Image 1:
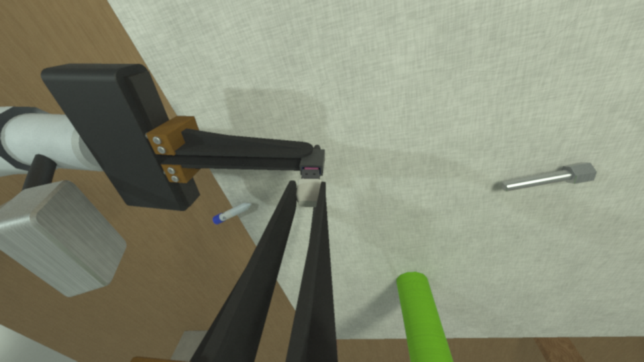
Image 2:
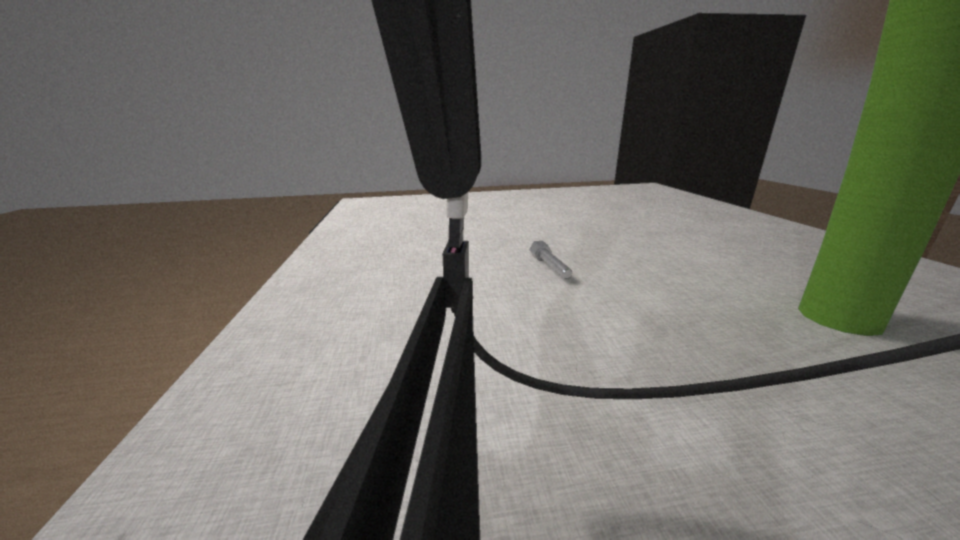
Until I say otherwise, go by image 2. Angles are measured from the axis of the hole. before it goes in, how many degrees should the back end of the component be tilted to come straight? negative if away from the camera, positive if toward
+3.4°
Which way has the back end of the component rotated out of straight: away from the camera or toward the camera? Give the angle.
Away from the camera, 3.4°
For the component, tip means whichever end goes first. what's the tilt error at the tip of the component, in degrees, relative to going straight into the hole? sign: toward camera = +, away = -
+3.4°
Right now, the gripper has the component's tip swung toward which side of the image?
Left
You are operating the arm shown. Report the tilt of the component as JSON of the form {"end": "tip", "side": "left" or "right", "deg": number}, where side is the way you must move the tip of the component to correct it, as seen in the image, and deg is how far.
{"end": "tip", "side": "right", "deg": 3.8}
